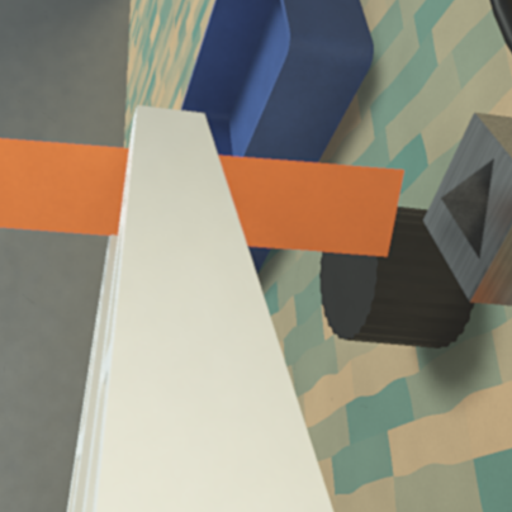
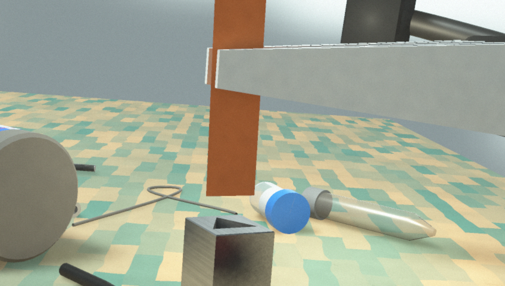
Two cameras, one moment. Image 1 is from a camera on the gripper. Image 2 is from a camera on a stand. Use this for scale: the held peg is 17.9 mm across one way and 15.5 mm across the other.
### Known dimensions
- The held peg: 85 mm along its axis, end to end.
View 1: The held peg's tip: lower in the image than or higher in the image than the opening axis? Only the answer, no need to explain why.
lower
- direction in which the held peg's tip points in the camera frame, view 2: [-0.06, 0.97, 0.24]
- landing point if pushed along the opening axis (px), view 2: [224, 227]
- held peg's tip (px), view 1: [387, 203]
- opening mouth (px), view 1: [470, 205]
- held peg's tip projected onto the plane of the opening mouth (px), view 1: [452, 211]
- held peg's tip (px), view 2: [227, 191]
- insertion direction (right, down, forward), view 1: [0.99, 0.11, 0.12]
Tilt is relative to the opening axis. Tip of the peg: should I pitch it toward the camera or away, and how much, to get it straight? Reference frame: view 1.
Away, 6°
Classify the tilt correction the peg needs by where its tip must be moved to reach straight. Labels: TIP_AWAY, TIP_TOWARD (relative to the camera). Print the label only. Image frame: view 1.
TIP_AWAY
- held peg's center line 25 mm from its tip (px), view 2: [230, 125]
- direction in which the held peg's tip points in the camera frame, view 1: [1.00, 0.08, 0.02]
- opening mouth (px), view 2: [229, 224]
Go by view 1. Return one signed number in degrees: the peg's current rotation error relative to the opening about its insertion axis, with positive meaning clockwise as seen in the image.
15
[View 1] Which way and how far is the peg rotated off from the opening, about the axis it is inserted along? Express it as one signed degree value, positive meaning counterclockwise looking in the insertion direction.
-15°
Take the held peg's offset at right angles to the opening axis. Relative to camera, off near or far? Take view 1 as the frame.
Far
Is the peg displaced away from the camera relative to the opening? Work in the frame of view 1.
Yes
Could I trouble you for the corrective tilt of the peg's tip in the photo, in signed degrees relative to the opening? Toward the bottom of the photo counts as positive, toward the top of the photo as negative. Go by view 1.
+2°
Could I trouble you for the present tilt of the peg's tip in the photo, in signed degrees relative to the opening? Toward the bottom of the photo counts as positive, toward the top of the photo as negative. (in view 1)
-2°
